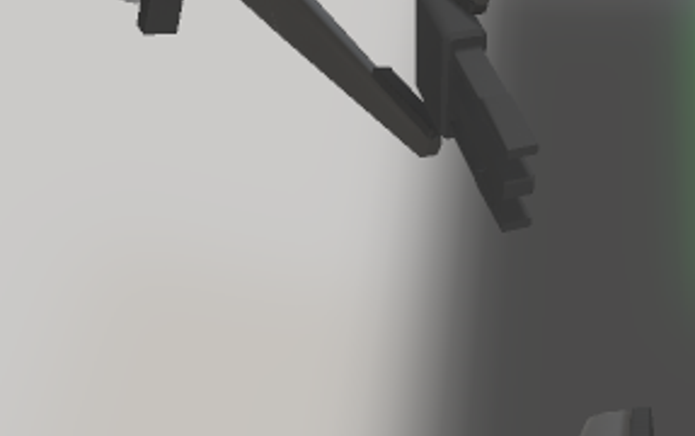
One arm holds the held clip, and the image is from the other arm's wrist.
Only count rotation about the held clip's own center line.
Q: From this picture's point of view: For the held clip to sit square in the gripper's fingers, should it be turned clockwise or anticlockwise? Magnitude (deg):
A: clockwise, 16°
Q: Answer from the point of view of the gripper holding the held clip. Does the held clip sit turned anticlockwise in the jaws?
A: no
